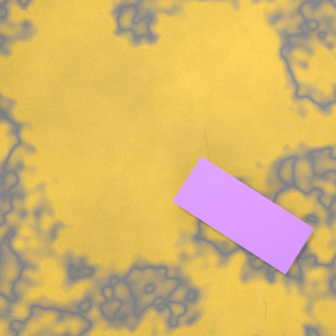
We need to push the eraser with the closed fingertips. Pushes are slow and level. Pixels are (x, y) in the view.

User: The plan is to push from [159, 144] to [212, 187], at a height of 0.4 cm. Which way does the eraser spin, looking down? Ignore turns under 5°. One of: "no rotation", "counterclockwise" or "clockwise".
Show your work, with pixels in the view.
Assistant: In the view, it goes mostly right.
The center of mass is at [243, 214].
The push's line passes through the center of mass.
Pushing right, through the center of mass, slides it with almost no turn.
Answer: no rotation
